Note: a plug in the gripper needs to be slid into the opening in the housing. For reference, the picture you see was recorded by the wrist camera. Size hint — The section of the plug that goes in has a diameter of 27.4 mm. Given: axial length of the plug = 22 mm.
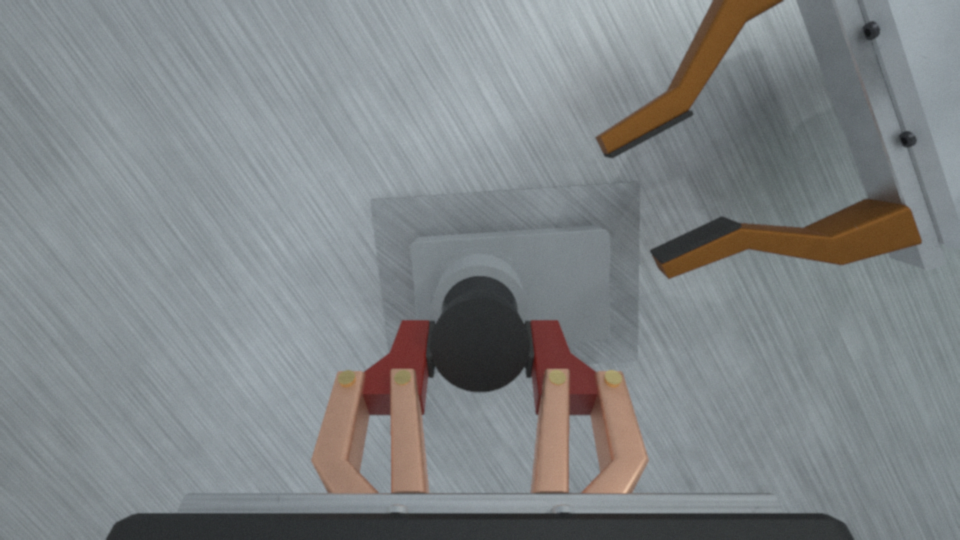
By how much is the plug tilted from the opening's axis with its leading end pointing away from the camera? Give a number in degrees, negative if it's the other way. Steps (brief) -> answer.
Leading end at (480, 321)
20 mm back along its center line: (480, 344)
If it were straight, that would be at (480, 344)
The difference has a component of 0.0 px farther from the camera
At about 3.19 px/mm, that's 0.0 / 3.19 = 0.0 mm
Its tail end leans asin(0.0 / 20) = 0° that way
Final answer: 0

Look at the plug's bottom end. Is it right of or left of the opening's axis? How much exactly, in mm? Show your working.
Leading end at (480, 321), opening at (479, 313)
Gap along the axis ≈ 8.9 mm
Pushed straight in, it lands at (480, 313)
Its miss has a component of 0.3 px right
Scale that way ≈ 2.78 px/mm
Offset = 0.3 / 2.78 = 0.1 mm
Final answer: Right, 0.1 mm

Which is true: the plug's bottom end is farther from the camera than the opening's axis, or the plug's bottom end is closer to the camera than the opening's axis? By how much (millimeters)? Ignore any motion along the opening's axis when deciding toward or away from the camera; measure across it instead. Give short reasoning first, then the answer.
Leading end at (480, 321), opening at (479, 313)
Gap along the axis ≈ 8.9 mm
Pushed straight in, it lands at (480, 313)
Its miss has a component of 0.1 px farther from the camera
Scale that way ≈ 2.66 px/mm
Offset = 0.1 / 2.66 = 0.0 mm
Final answer: 0.0 mm

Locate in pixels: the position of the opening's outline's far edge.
(479, 349)

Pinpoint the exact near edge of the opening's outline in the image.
(479, 275)

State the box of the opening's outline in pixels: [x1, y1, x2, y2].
[441, 275, 518, 349]

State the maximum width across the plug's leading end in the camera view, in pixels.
66 px

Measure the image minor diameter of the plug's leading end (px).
62 px

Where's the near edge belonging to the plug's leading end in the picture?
(480, 289)

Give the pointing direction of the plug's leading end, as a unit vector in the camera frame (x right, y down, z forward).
[0.00, -0.22, 0.98]

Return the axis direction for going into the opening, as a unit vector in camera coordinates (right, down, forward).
[0.00, -0.22, 0.98]
